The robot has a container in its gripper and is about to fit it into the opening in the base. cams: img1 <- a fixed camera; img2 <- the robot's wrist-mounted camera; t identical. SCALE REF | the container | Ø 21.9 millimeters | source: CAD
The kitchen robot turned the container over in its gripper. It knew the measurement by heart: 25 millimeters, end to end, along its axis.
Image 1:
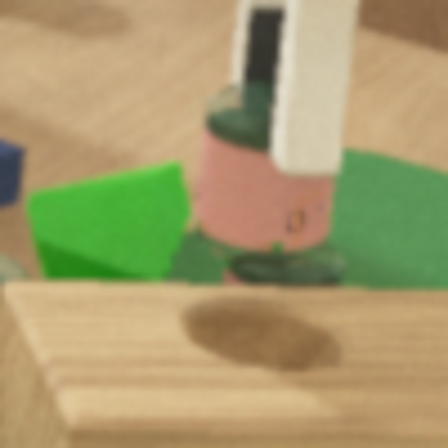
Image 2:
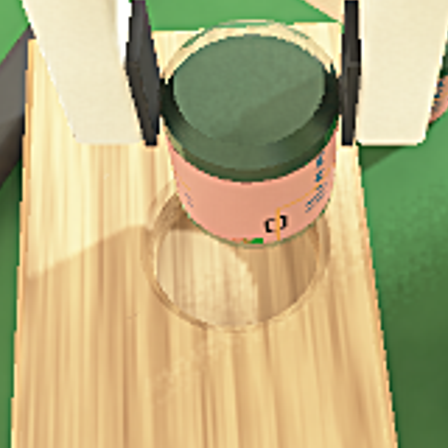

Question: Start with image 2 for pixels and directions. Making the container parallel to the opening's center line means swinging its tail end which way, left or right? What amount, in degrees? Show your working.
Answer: Leading end at [256, 184]
20 mm back along its center line: [250, 106]
If it were straight, that would be at [255, 113]
The difference has a component of 4.6 px left
At about 8.11 px/mm, that's 4.6 / 8.11 = 0.6 mm
Its tail end leans asin(0.6 / 20) = 2° that way, so its leading end points right
=> Right, 2°

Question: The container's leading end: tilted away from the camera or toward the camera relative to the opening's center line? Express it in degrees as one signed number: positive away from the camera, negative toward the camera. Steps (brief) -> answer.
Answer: Leading end at [256, 184]
20 mm back along its center line: [250, 106]
If it were straight, that would be at [255, 113]
The difference has a component of 7.6 px away from the camera
At about 7.0 px/mm, that's 7.6 / 7.0 = 1.1 mm
Its tail end leans asin(1.1 / 20) = 3° that way, so its leading end points toward the camera
=> -3

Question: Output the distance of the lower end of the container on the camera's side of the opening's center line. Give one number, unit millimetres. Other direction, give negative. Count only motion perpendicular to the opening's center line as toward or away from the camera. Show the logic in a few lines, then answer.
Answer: Image 2: leading end at [256, 184], opening at [235, 240]
Image 1: leading end at [258, 244], opening at [265, 333]
Let g be the gap along the axis, d the offset away from image 2's camera, and s the offset to the right in image 2
s ≈ 3.4 mm
In image 2 it looks 7.7 mm out along the axis: 0.39 g + 0.92 d - 0.03 s = 7.7
In image 1 it looks 14.3 mm out along the axis: 0.92 g - 0.12 d + 0.37 s = 14.3
Solving: g = 14.5 mm, d = 2.3 mm
=> -2.3
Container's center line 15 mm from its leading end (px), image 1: [267, 160]
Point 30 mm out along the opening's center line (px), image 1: [291, 164]
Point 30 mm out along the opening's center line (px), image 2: [229, 149]
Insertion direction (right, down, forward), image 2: [-0.02, 0.45, 0.89]
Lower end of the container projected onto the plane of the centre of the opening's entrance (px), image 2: [256, 225]
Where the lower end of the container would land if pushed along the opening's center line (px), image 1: [246, 324]

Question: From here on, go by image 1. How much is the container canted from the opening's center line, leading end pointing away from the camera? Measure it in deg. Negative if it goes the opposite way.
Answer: 3

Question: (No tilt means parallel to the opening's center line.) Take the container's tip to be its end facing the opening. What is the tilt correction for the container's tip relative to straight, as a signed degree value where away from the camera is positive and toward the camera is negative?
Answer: -3°
